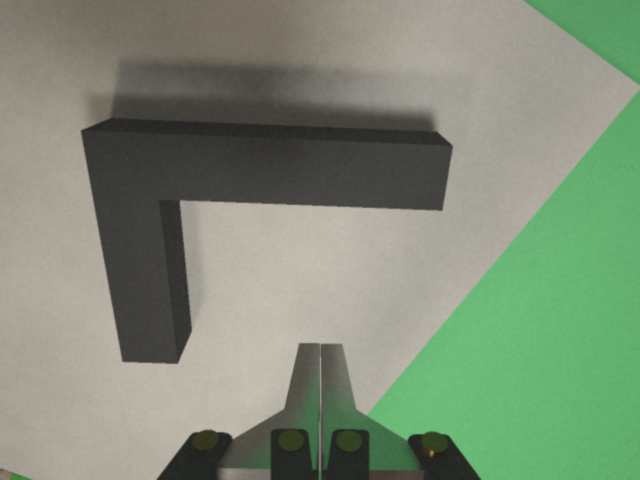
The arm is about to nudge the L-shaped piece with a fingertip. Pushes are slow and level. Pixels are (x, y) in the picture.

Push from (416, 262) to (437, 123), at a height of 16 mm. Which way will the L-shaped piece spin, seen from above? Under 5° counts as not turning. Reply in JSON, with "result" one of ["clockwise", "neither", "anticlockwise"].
{"result": "anticlockwise"}
